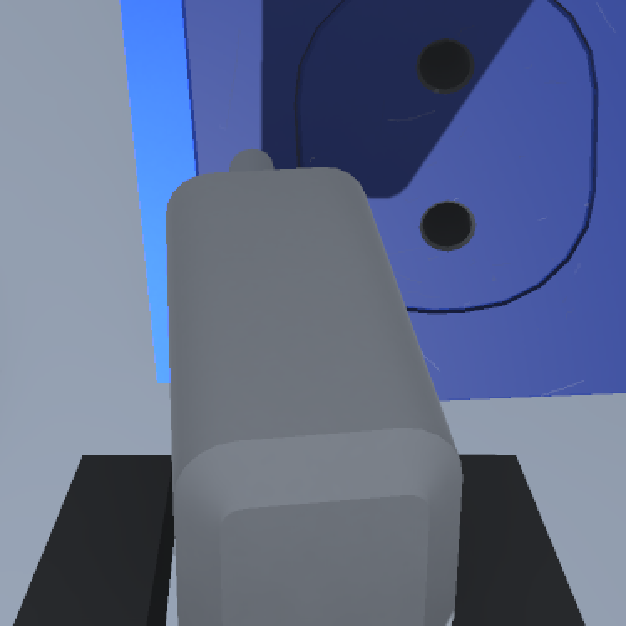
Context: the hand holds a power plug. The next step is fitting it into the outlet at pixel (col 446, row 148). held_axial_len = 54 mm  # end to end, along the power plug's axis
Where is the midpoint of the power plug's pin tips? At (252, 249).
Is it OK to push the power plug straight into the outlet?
No. Swing the power plug's rear end 7° to the left and 3° nearer to the camera, pivoting on its tip. Twist it 3° anticlockwise, as seen from its rear end. Move the power plug 2.15 cm to the right and 0.43 cm nearer to the camera. Then push it straight in.
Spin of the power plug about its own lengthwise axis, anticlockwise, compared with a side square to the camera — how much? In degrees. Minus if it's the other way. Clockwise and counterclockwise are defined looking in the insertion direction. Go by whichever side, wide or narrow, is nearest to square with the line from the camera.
-7
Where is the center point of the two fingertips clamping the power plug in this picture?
(299, 478)
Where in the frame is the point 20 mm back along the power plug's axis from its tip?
(270, 368)
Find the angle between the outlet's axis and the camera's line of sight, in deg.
24
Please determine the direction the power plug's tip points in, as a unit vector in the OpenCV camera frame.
[-0.12, -0.34, 0.93]
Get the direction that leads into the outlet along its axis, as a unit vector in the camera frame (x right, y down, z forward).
[0.00, -0.29, 0.96]
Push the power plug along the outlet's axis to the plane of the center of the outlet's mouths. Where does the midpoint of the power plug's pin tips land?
(256, 199)
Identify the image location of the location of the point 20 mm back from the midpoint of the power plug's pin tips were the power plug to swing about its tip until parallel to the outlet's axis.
(242, 359)
